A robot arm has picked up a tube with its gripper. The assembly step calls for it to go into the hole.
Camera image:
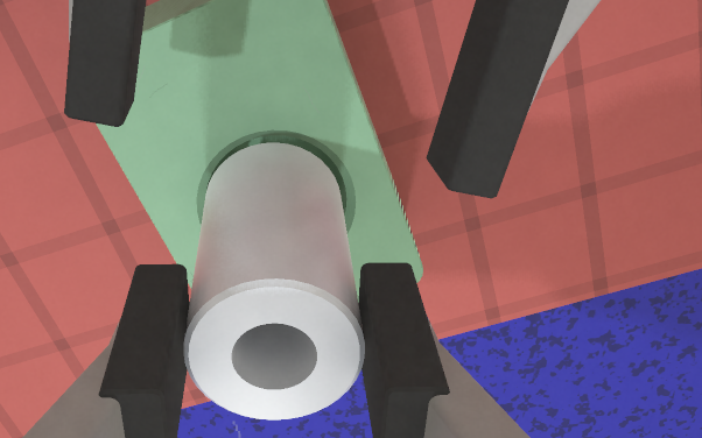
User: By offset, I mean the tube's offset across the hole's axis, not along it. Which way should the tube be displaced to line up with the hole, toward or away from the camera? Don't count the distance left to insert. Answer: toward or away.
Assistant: away
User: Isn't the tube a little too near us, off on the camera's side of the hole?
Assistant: Yes
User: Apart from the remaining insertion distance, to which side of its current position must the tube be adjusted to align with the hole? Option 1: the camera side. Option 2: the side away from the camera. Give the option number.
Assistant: 2
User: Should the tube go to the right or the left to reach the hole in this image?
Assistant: The right
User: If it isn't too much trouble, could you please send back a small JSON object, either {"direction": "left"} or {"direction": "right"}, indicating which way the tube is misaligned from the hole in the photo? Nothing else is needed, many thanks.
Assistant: {"direction": "left"}
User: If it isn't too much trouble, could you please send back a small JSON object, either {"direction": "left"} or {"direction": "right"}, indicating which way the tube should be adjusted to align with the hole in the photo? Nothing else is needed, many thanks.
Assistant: {"direction": "right"}
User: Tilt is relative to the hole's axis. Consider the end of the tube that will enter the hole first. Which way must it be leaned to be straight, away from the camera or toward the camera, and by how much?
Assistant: Away from the camera, 2°
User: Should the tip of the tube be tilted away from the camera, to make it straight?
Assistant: Yes
